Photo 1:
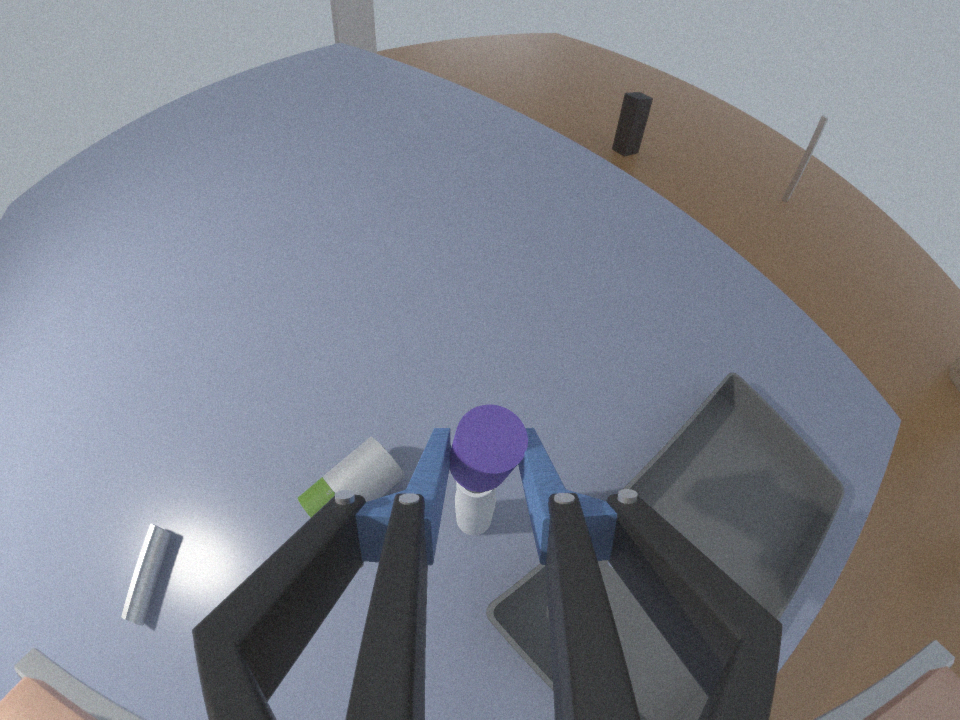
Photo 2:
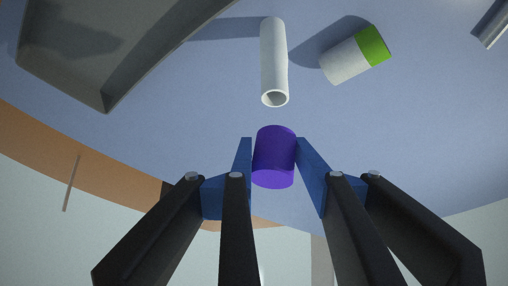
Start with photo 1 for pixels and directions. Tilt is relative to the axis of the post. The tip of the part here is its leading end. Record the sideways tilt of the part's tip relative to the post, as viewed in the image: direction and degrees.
Left, 7°
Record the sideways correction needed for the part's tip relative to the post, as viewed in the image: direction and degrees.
Right, 7°
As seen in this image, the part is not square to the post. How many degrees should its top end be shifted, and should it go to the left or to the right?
7 degrees, to the left
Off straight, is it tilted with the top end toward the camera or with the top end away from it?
Top toward
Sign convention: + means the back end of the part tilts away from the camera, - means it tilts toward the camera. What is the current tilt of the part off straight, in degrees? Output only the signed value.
-4
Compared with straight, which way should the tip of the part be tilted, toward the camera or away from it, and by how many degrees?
Toward the camera, 4°
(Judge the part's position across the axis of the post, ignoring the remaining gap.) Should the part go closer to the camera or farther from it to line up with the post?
Farther
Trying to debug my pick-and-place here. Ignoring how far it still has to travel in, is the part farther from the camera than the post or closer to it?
Closer
